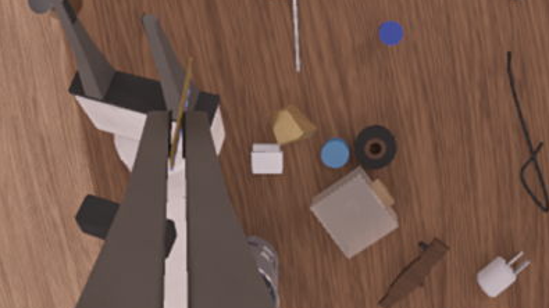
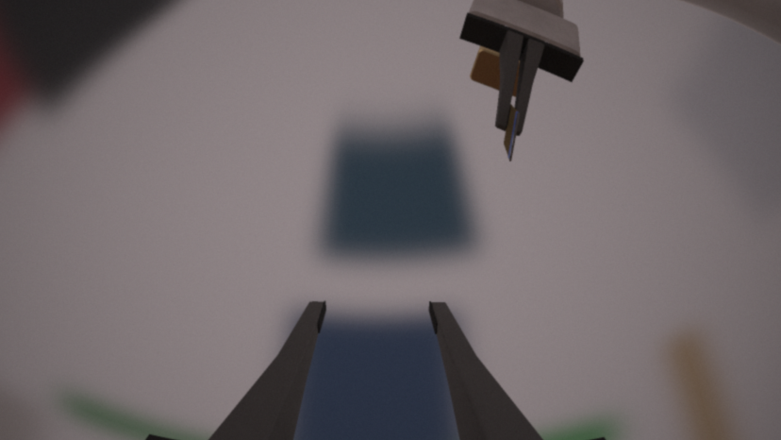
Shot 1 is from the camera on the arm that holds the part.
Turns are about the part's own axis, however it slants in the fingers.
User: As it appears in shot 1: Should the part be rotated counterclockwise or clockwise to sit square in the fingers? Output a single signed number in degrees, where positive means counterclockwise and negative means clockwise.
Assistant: 11
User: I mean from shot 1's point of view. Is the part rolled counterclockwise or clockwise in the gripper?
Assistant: Clockwise
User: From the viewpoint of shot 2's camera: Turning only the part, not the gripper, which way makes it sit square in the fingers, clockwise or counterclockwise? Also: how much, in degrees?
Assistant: Clockwise, 11°
